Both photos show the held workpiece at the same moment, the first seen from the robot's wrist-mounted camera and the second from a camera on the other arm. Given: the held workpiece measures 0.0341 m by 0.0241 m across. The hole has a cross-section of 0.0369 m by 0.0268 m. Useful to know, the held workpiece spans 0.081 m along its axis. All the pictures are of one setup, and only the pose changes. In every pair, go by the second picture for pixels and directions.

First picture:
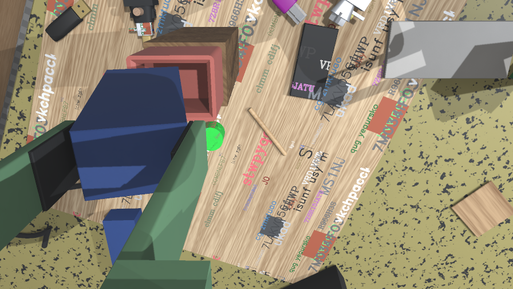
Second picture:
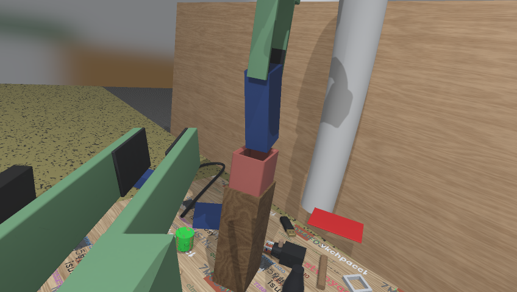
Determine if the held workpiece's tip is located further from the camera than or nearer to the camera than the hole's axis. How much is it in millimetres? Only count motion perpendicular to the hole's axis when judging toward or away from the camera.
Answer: Further, 11.1 mm
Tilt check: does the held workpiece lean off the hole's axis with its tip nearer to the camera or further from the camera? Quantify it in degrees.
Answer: Further, 12 deg

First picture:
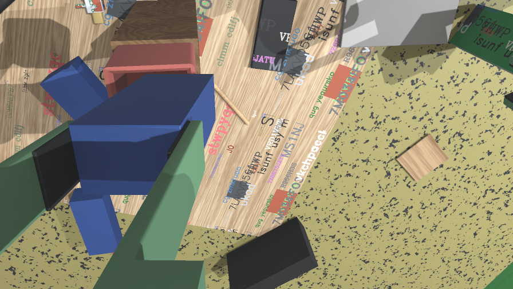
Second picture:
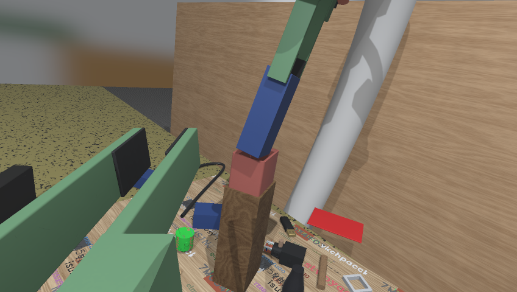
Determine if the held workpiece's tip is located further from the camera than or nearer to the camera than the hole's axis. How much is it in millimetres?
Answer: Nearer, 14.4 mm
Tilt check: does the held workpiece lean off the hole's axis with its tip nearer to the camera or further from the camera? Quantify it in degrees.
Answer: Nearer, 6 deg

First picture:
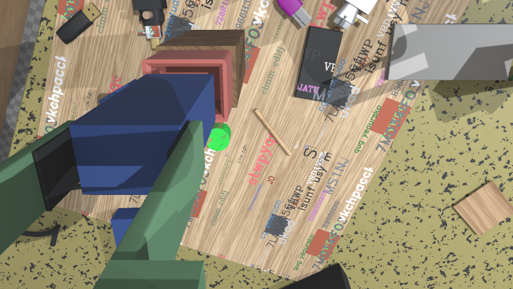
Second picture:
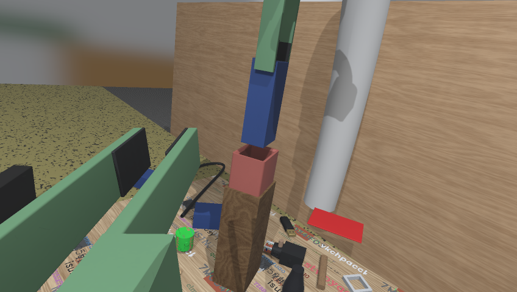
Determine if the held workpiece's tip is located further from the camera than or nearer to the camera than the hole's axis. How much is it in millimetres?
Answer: 0.0 mm
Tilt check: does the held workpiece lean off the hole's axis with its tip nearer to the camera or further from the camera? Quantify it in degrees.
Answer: 0 deg

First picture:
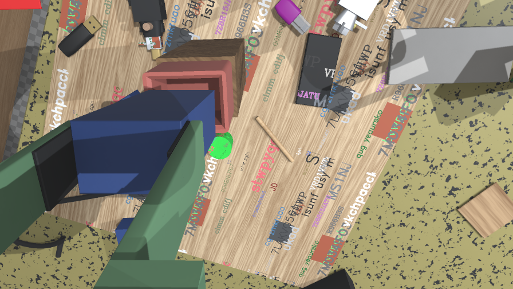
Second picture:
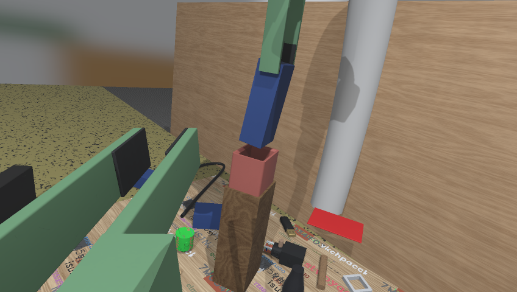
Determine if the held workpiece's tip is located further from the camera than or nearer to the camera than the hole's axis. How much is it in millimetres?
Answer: Further, 0.9 mm
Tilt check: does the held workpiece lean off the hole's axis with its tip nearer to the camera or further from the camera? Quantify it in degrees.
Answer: Further, 2 deg

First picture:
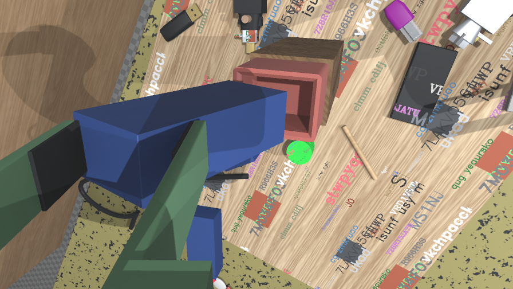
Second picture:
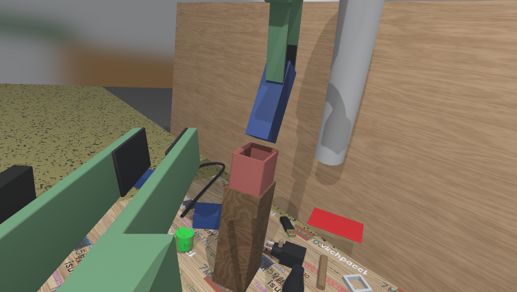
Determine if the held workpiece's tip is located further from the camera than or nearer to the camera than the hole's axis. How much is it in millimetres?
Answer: Further, 6.1 mm
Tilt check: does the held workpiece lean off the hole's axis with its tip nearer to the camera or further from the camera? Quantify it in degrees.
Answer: Nearer, 20 deg

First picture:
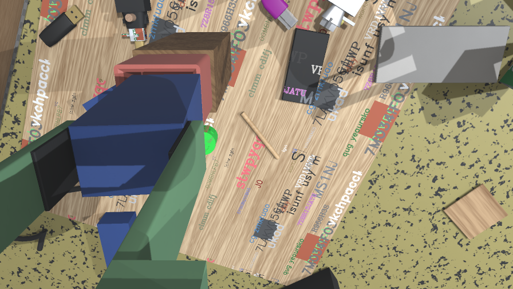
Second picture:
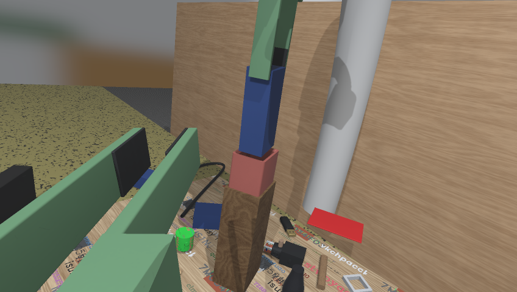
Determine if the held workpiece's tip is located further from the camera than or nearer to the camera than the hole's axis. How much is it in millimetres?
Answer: Nearer, 6.3 mm
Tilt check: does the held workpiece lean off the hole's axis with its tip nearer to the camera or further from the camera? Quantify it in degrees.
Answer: Further, 5 deg
